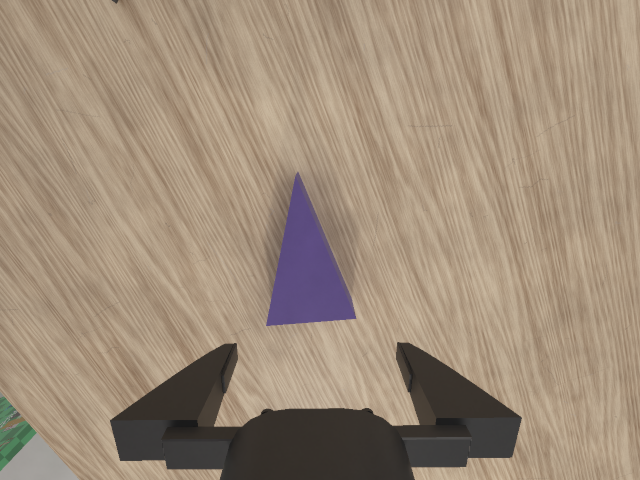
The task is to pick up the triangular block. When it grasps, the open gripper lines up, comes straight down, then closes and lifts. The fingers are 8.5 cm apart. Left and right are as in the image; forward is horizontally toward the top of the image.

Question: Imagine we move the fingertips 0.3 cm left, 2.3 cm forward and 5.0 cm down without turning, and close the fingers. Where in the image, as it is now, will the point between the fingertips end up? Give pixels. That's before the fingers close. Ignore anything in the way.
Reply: [312, 273]

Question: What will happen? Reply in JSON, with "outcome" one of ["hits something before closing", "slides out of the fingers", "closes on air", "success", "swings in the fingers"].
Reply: {"outcome": "success"}
